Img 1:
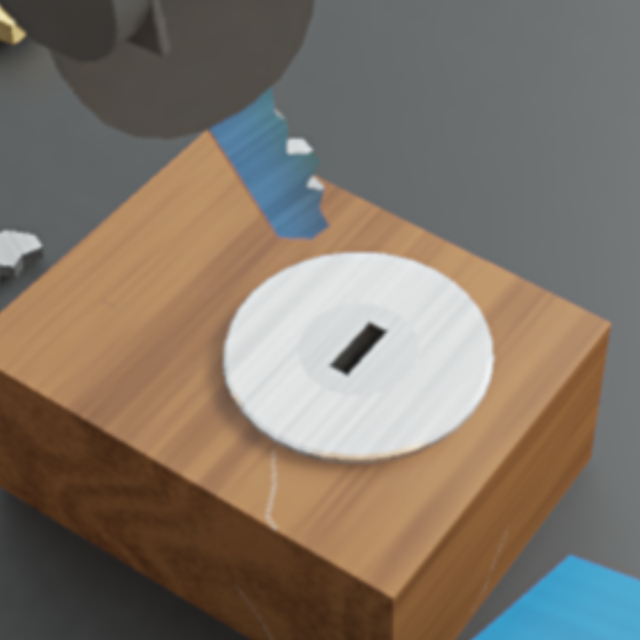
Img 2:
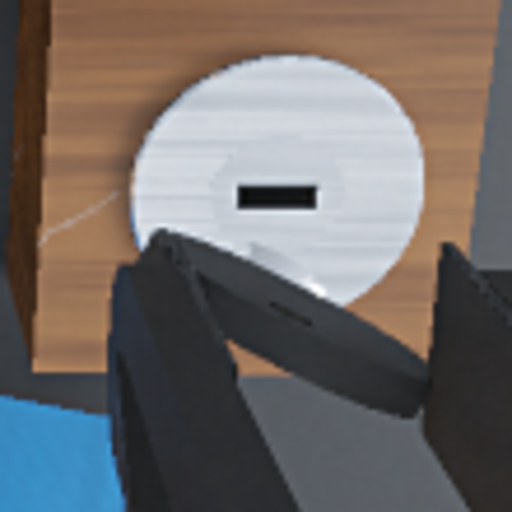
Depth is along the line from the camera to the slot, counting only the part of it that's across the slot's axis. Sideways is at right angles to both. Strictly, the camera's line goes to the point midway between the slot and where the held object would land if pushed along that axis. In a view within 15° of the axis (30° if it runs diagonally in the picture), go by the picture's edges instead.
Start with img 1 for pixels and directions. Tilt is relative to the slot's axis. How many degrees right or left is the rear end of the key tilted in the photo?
21° left.
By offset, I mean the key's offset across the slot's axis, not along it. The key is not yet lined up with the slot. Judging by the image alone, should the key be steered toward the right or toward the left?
Toward the right
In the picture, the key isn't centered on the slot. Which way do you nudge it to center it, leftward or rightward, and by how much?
Rightward, 4 mm
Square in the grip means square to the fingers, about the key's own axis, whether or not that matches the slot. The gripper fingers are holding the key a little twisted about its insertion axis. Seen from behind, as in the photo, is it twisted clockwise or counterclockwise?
Clockwise
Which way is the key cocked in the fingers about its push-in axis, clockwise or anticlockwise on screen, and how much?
clockwise, 25°
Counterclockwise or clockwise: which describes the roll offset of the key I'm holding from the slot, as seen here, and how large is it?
Clockwise, 24°.
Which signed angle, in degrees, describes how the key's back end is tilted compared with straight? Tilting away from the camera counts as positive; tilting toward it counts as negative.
-2°
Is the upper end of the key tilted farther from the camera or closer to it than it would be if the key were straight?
closer
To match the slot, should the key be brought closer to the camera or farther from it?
Farther
